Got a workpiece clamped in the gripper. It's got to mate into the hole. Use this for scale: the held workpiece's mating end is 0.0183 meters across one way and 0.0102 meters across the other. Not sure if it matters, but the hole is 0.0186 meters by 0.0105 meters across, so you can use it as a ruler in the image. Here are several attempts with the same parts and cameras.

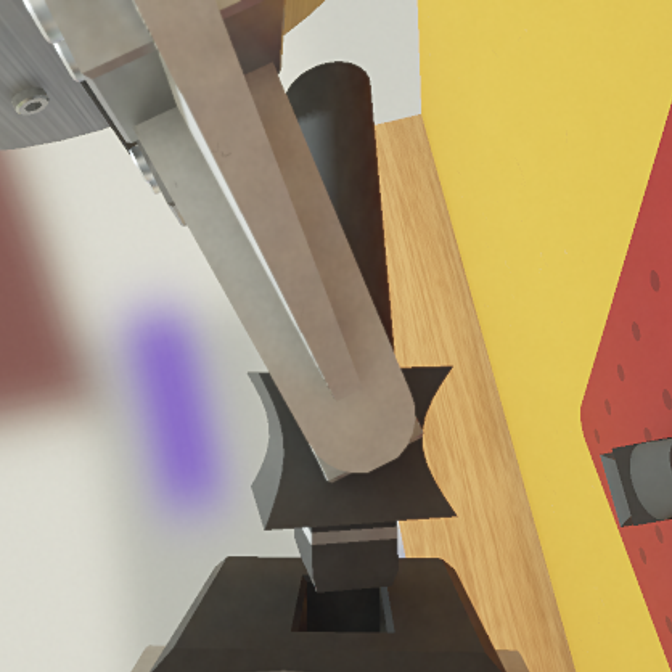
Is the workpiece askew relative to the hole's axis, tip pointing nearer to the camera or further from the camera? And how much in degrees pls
nearer, 1 degree
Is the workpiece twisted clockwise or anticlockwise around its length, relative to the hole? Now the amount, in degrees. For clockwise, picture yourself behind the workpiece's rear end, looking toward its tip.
anticlockwise, 11 degrees
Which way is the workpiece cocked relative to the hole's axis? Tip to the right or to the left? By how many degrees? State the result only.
right, 2 degrees
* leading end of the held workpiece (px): (342, 569)
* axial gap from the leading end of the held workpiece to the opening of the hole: 4.1 mm

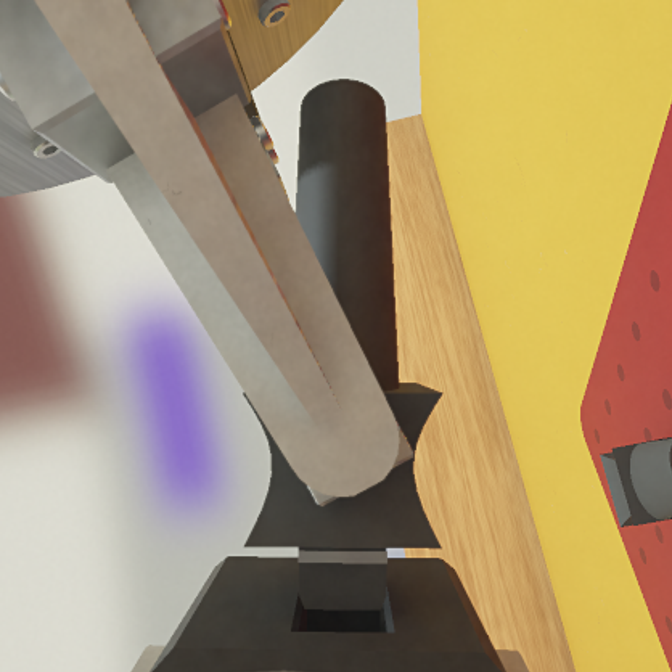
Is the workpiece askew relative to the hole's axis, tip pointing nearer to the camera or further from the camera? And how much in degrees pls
0 degrees
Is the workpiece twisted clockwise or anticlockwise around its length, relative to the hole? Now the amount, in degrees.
0 degrees
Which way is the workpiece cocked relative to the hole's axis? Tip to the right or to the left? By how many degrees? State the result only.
0 degrees
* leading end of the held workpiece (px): (343, 586)
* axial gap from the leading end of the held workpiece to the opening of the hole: 1.8 mm

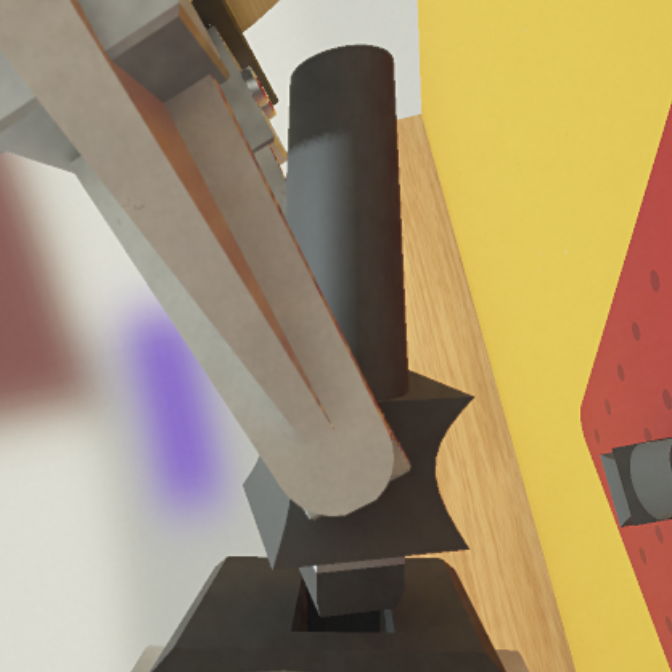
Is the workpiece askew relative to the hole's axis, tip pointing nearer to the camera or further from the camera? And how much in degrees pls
further, 7 degrees
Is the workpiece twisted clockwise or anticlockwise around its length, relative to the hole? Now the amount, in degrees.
anticlockwise, 15 degrees
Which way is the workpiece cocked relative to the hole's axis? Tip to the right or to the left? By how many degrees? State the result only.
0 degrees
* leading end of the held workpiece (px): (341, 581)
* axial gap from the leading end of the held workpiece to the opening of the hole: 3.1 mm

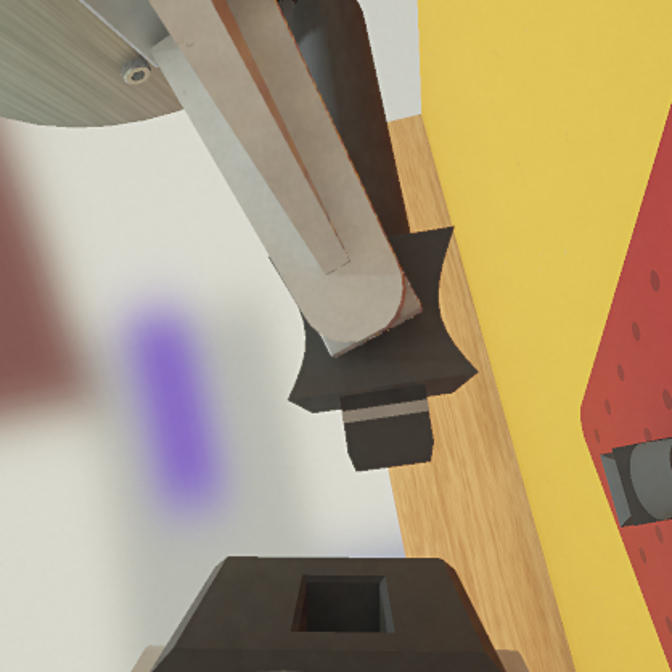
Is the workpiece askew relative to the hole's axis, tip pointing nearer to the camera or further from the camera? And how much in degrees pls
nearer, 8 degrees
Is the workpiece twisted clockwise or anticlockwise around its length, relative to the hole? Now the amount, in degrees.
clockwise, 2 degrees
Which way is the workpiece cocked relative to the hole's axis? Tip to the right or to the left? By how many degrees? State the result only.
right, 8 degrees
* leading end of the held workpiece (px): (392, 465)
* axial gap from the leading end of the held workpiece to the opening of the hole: 17.4 mm

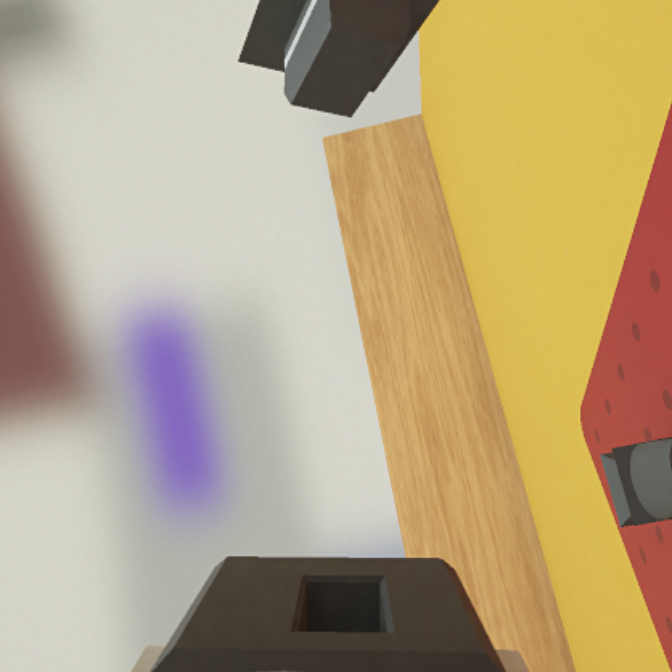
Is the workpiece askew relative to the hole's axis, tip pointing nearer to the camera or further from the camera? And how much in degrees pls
nearer, 13 degrees
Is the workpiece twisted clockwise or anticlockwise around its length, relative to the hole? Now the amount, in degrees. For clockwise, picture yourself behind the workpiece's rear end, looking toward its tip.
anticlockwise, 22 degrees
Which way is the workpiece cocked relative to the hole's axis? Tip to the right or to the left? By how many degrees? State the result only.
0 degrees
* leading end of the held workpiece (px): (342, 77)
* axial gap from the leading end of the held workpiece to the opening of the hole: 67.1 mm

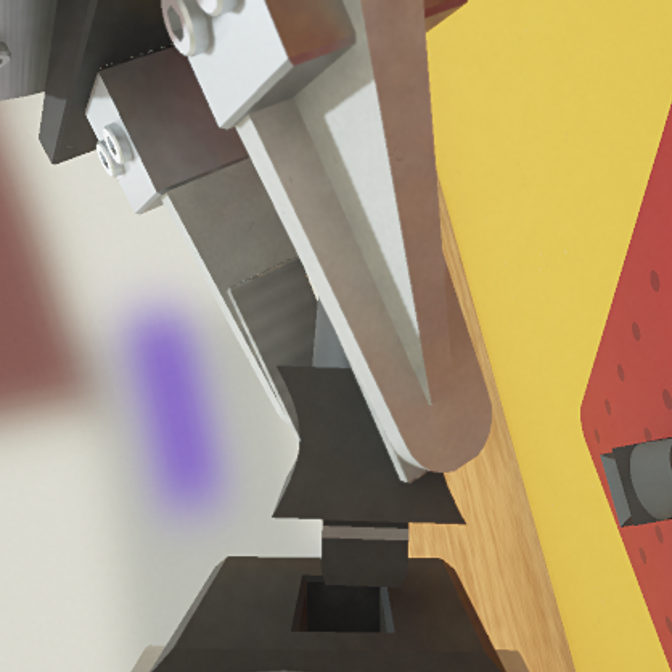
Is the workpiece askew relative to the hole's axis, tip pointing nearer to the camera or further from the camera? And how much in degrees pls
nearer, 1 degree
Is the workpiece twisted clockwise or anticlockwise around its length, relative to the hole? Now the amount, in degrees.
anticlockwise, 2 degrees
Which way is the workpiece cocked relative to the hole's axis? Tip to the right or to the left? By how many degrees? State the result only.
left, 2 degrees
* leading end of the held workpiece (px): (359, 566)
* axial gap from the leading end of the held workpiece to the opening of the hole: 4.1 mm

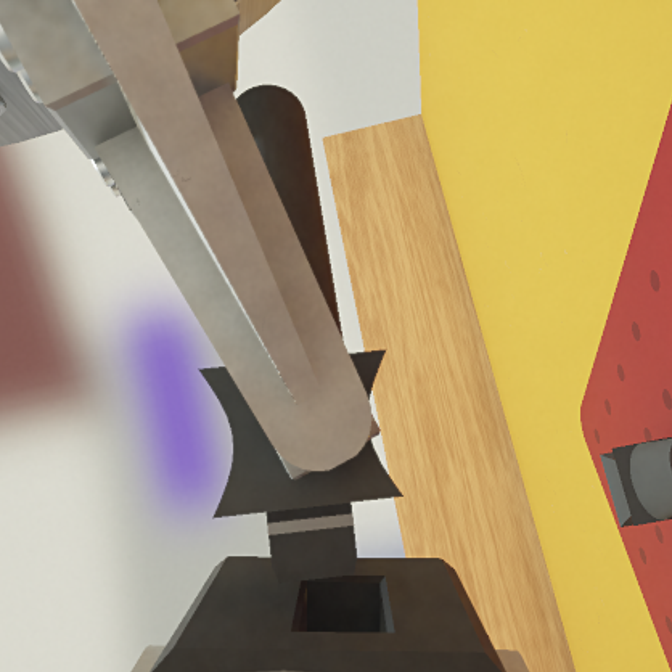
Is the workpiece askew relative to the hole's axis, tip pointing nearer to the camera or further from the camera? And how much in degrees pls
nearer, 7 degrees
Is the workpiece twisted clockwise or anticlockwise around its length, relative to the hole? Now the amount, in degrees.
anticlockwise, 4 degrees
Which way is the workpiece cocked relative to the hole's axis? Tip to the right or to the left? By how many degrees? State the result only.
right, 6 degrees
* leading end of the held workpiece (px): (315, 566)
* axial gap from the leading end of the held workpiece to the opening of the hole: 4.1 mm

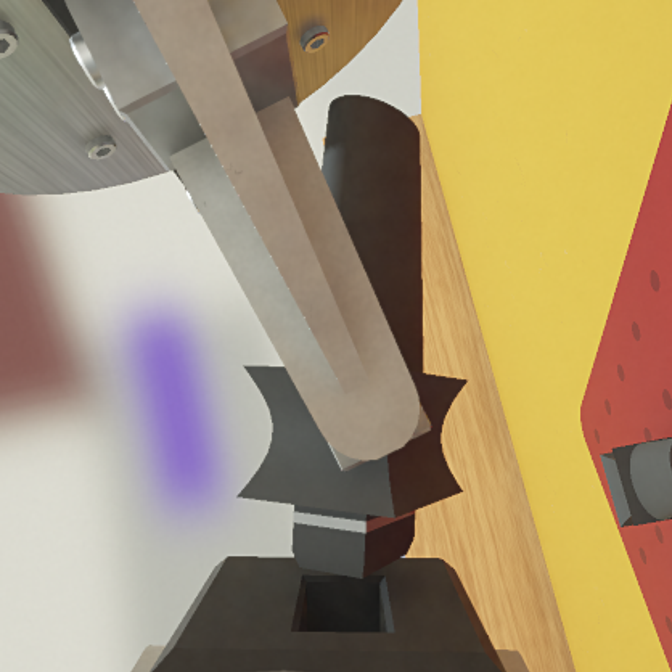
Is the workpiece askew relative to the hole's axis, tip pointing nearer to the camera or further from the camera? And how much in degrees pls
nearer, 3 degrees
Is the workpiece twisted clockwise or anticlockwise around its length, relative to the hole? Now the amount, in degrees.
clockwise, 25 degrees
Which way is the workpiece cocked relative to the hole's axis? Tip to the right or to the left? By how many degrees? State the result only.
left, 3 degrees
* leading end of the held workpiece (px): (356, 560)
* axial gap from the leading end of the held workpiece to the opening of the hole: 3.4 mm
